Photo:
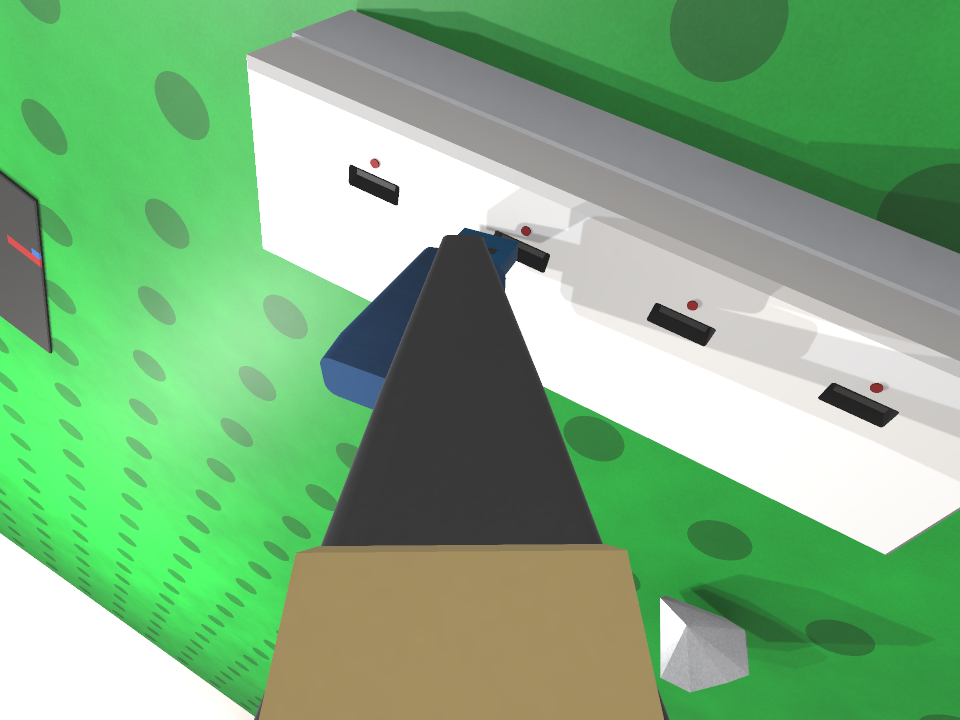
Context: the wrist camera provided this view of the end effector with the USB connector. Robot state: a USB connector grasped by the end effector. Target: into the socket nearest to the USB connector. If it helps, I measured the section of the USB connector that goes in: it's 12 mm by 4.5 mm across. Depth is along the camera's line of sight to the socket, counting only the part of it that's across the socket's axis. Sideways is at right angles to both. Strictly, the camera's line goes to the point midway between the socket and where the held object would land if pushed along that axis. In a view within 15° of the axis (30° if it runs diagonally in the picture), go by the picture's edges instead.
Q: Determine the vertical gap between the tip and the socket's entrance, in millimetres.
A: 2 mm
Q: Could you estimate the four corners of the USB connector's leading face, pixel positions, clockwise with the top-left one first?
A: [464, 226], [519, 241], [517, 260], [464, 245]
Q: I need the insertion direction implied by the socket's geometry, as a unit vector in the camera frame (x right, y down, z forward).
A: [0.42, -0.61, 0.67]
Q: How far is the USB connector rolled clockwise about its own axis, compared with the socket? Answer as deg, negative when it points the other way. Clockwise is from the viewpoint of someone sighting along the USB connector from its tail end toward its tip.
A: -11
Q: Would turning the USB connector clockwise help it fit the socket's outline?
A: Yes.
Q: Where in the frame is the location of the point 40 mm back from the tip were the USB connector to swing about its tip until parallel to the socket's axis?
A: [386, 364]
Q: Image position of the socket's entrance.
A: [519, 251]
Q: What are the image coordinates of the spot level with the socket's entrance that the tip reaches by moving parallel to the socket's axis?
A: [495, 238]
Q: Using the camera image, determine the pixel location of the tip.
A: [490, 243]
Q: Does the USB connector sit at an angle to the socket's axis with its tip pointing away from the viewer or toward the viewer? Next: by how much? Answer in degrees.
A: 0 degrees
